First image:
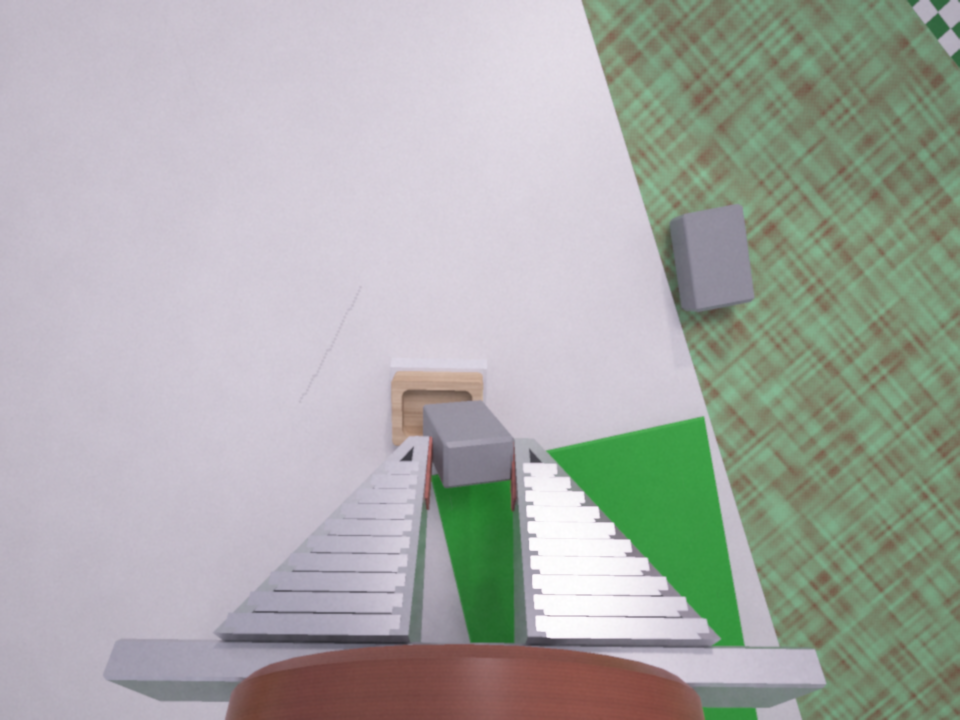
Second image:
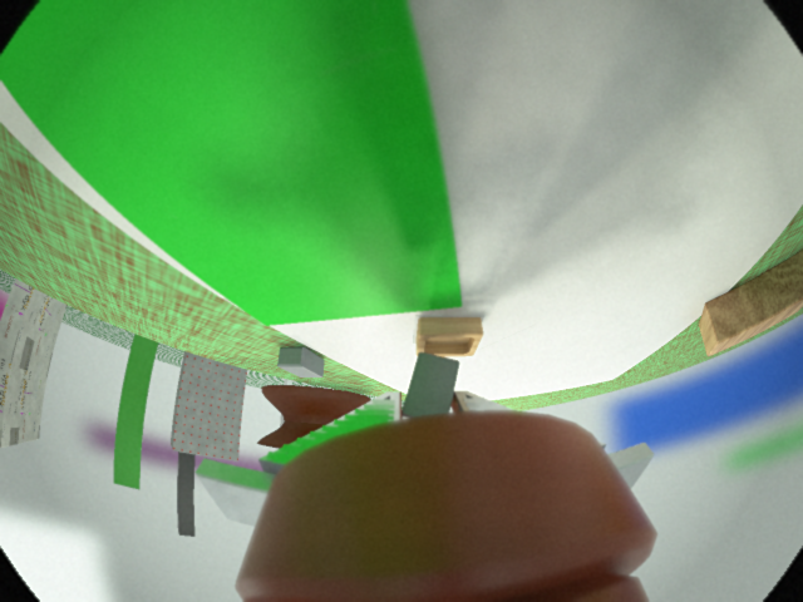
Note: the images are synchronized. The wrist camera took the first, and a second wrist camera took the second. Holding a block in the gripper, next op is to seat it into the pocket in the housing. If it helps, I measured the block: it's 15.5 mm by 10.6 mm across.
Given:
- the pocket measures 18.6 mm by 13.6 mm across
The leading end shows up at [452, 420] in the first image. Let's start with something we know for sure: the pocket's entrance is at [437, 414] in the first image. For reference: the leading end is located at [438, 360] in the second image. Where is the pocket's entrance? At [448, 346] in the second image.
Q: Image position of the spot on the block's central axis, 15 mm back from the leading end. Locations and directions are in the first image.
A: [467, 444]
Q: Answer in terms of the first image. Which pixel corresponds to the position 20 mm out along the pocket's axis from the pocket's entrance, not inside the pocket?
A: [431, 446]
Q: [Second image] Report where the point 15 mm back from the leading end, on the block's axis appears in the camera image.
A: [429, 397]
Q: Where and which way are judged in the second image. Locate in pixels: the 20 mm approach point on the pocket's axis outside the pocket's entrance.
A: [453, 395]
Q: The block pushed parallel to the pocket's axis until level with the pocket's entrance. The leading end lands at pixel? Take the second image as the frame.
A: [437, 347]
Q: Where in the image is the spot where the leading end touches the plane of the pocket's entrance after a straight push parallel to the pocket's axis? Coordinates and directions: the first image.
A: [453, 412]
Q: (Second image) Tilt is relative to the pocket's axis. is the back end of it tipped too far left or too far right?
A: left
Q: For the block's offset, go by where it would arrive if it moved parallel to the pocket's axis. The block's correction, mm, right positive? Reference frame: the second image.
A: 4.4 mm
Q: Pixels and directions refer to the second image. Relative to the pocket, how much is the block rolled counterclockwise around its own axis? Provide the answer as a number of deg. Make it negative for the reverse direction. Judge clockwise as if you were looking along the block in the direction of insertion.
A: 0.0
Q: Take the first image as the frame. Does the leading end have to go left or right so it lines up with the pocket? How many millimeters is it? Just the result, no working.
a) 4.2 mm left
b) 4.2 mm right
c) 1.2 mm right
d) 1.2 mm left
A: a
